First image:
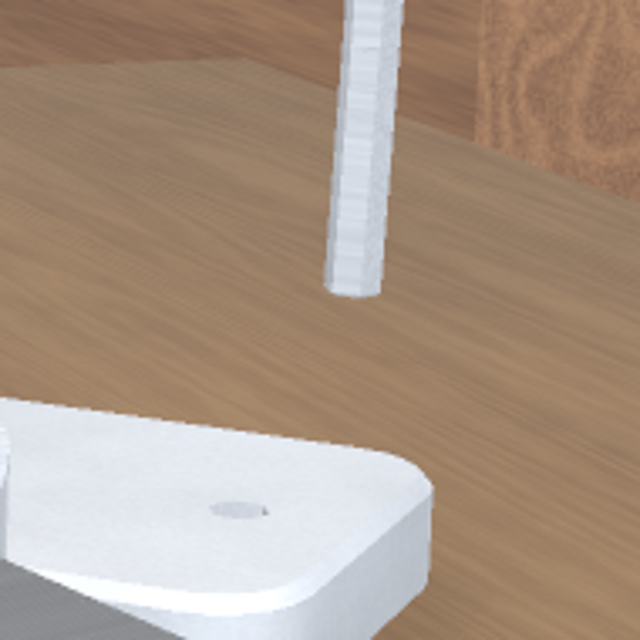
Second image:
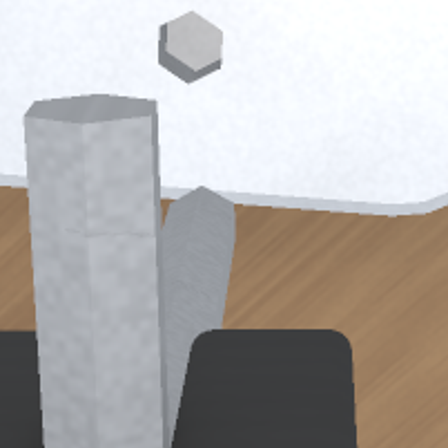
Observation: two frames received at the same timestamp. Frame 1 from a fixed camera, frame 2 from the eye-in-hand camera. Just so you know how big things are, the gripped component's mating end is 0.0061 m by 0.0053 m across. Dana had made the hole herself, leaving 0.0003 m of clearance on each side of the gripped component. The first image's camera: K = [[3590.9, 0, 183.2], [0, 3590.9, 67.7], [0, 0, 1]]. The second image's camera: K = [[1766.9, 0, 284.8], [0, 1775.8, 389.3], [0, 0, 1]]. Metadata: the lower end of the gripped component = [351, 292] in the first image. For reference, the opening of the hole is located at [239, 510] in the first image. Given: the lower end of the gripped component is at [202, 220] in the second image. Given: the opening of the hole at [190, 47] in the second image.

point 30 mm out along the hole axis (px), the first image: [251, 232]
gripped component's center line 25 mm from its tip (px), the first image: [370, 57]
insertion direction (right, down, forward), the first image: [-0.04, 0.99, 0.17]
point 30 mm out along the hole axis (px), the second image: [153, 108]
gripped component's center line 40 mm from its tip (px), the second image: [163, 397]
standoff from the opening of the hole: 24.0 mm
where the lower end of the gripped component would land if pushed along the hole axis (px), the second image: [225, 157]
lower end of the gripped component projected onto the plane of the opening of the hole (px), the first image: [340, 514]
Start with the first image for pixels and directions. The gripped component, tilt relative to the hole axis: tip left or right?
left
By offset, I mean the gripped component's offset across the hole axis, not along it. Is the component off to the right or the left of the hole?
It's off to the right.
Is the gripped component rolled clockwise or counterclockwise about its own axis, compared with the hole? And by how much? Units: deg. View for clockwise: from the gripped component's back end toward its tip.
counterclockwise, 4°
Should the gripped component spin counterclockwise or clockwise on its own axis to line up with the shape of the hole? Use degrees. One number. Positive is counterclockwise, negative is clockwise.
-4
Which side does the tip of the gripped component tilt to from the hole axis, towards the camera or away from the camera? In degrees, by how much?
towards, 1°
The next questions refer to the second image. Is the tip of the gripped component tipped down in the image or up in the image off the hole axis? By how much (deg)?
up, 1°
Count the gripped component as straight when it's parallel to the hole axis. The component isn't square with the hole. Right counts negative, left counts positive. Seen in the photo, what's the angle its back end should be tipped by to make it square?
2°
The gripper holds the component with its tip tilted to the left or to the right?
The tip is tilted to the left.
